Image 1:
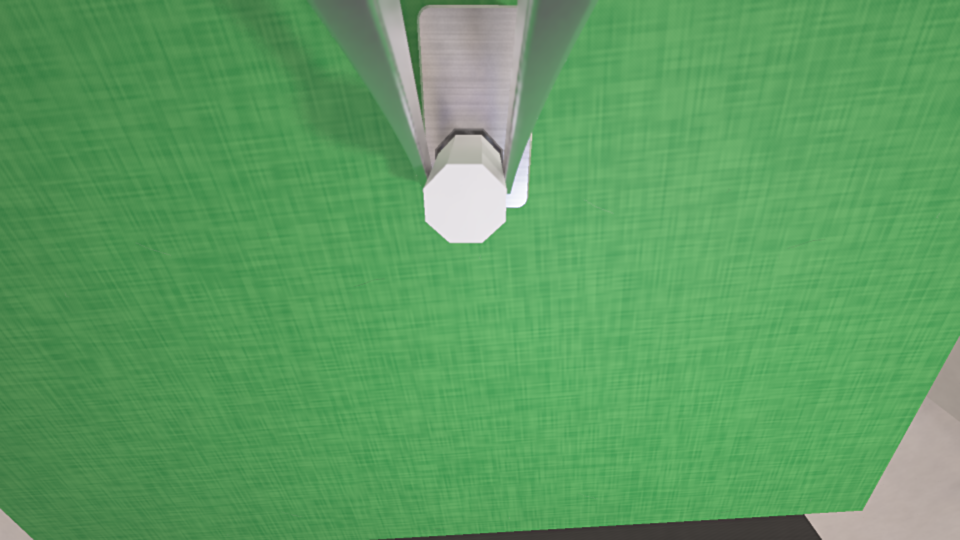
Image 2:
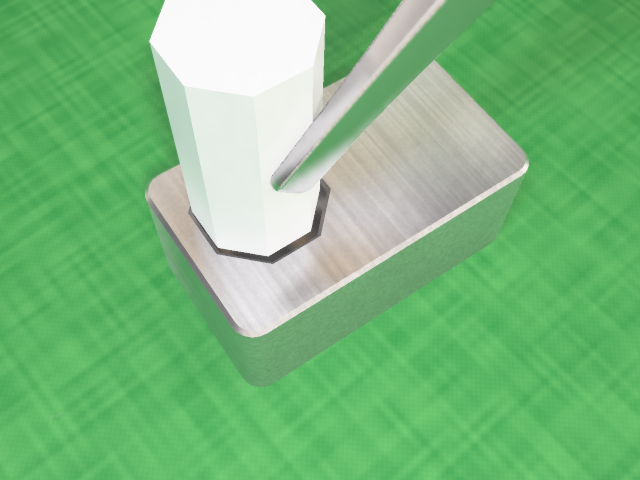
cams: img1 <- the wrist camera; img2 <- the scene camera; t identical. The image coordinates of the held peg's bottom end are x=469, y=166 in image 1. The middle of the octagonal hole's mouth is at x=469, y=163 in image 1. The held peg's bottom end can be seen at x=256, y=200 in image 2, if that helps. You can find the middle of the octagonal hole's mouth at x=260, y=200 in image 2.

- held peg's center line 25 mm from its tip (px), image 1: x=467, y=179
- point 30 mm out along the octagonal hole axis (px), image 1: x=467, y=179
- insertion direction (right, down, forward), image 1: [0.00, -0.47, 0.88]
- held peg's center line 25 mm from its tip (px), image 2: x=250, y=143
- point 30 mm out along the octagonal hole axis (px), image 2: x=253, y=132
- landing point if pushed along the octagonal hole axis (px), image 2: x=256, y=202
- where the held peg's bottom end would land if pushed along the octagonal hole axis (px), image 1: x=469, y=165
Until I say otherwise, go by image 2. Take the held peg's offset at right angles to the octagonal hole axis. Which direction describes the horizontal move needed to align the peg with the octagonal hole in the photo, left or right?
Right
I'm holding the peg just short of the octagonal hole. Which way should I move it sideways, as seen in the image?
Right.
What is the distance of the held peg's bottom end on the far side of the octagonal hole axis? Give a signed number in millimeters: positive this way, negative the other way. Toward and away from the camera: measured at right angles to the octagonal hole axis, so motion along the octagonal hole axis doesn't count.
-0.5
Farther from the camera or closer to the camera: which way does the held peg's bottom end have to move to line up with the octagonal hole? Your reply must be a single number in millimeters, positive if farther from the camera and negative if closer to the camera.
+0.5
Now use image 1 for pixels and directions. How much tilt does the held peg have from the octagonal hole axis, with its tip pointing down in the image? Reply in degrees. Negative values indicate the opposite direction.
0
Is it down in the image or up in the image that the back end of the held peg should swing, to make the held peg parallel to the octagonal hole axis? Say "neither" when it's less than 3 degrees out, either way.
neither
